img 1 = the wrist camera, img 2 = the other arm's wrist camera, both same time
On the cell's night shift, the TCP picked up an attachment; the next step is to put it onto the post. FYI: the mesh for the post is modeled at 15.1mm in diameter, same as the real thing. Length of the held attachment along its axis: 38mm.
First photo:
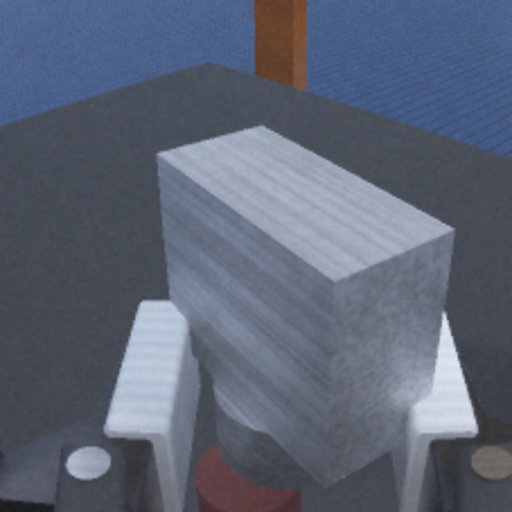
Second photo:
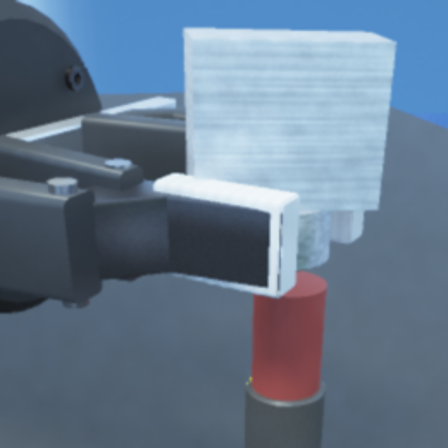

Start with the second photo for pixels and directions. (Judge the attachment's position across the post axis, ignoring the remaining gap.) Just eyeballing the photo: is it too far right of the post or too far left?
It's too far left.
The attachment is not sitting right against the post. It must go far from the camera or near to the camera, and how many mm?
Far from the camera, by 5.4 mm.
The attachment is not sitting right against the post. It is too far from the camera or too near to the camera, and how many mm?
Too near to the camera, by 5.4 mm.
